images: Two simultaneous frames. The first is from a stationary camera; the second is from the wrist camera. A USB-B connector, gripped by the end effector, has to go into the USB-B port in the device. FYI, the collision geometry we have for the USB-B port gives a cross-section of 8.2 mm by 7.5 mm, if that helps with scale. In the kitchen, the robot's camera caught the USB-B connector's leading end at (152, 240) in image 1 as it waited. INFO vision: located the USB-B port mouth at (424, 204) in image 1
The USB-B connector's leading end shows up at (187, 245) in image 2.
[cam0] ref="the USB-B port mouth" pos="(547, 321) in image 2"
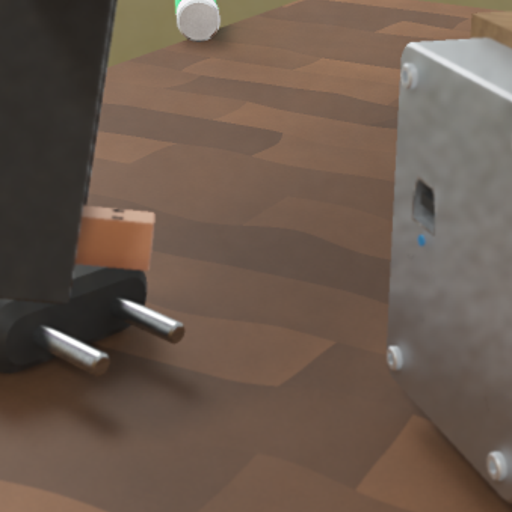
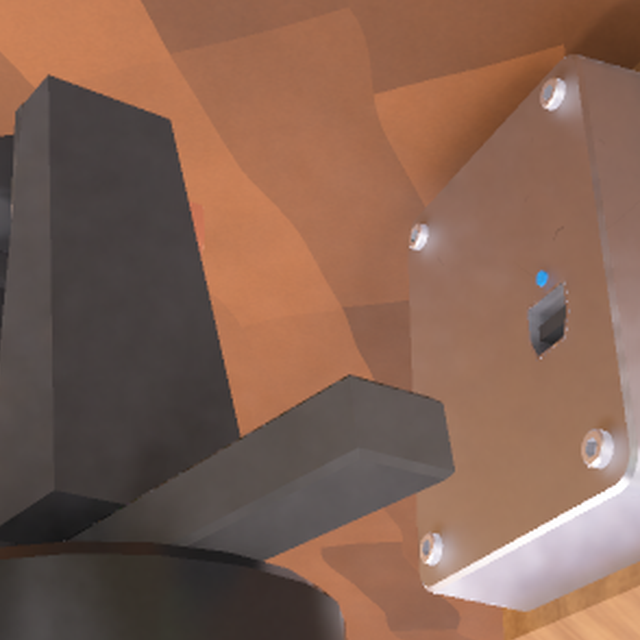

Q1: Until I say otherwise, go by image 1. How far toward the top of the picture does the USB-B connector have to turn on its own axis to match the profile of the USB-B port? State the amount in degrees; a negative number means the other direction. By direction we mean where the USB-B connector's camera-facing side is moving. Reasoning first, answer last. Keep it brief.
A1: Across its tip, its midline runs from (149, 262) to (154, 218)
Matched to the USB-B port, that would run from (149, 261) to (154, 218)
So it's rolled about 2° toward the top of the picture
So: -2
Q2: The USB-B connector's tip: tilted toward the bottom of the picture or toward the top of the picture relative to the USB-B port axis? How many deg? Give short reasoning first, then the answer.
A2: Tip at (152, 240)
10 mm back along its center line: (87, 234)
If it were straight, that would be at (88, 246)
The difference has a component of 13.0 px toward the top of the picture
At about 6.46 px/mm, that's 13.0 / 6.46 = 2.0 mm
Its back end leans asin(2.0 / 10) = 12° that way, so its tip points toward the bottom of the picture
So: down, 12°
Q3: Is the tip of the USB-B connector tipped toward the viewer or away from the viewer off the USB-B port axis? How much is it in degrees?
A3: toward, 12°
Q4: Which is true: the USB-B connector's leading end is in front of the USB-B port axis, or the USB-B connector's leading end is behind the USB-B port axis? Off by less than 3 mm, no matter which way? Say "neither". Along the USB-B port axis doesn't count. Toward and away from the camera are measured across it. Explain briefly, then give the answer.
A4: Image 1: tip at (152, 240), USB-B port at (424, 204)
Image 2: tip at (187, 245), USB-B port at (547, 321)
Let g be the gap along the axis, d the offset away from image 1's camera, and s the offset downward in image 1
s ≈ 1.0 mm
In image 1 it looks 42.7 mm out along the axis: 0.91 g + 0.42 d = 42.7
In image 2 it looks 1.5 mm across the axis (down is positive): -0.84 d - 0.55 s = 1.5
Solving: g = 48.0 mm, d = -2.4 mm
So: neither
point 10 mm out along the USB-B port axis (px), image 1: (370, 210)
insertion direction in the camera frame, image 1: [0.94, -0.09, 0.34]
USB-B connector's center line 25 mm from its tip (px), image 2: (10, 189)
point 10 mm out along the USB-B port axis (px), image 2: (477, 304)
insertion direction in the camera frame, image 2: [0.96, 0.24, 0.14]
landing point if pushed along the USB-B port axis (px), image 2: (536, 331)
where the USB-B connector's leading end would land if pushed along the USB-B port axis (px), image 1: (431, 210)
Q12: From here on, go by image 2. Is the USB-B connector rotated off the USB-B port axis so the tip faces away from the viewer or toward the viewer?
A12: away
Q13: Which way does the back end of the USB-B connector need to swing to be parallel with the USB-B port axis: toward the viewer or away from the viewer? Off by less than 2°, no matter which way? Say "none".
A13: away
